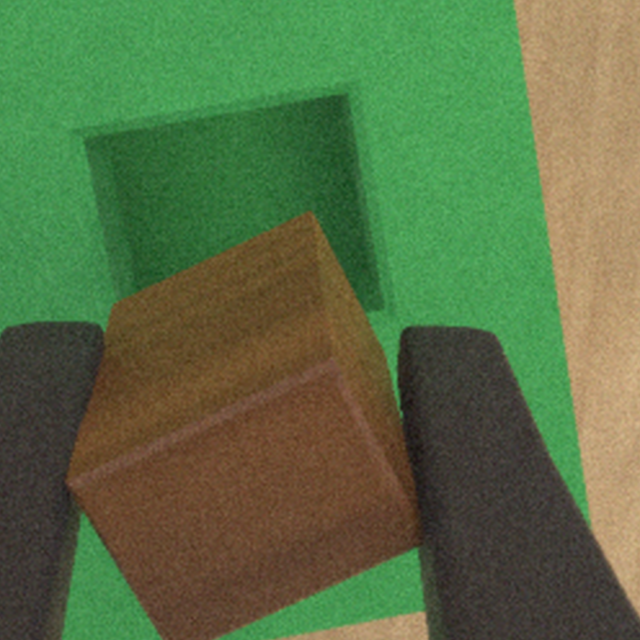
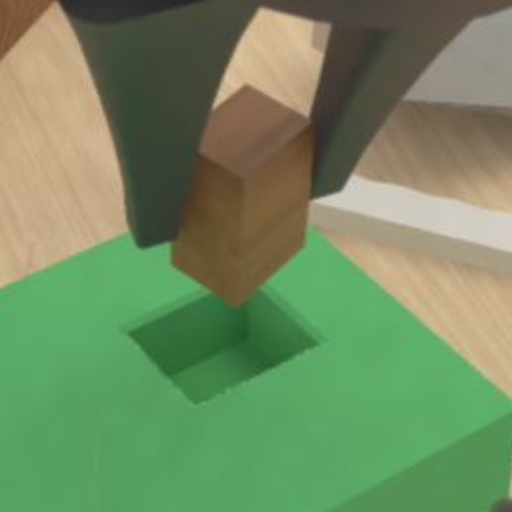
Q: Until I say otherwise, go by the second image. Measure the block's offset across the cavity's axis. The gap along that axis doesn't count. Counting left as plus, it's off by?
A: -2.7 mm

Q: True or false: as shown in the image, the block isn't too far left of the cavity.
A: True

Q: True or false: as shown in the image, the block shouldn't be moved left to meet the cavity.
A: False

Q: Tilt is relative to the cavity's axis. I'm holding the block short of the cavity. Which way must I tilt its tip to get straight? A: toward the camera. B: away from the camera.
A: A

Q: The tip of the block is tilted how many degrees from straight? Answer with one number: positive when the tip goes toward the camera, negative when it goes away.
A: -7°

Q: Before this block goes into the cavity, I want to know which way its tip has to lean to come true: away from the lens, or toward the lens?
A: Toward the lens

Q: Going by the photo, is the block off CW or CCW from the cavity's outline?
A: It's off 16° CCW.

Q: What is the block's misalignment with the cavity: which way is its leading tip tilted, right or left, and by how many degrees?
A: Left, 3 degrees

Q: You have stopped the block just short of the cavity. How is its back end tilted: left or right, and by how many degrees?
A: Right, 3°

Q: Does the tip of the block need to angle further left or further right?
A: Further right

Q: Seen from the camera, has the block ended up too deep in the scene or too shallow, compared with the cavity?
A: Too shallow

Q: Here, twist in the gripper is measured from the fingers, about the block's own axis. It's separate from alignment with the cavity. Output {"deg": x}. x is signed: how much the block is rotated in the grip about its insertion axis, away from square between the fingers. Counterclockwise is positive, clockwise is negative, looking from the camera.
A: {"deg": 28}

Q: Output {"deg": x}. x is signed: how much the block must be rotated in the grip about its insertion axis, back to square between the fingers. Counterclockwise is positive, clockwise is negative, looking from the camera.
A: {"deg": -28}
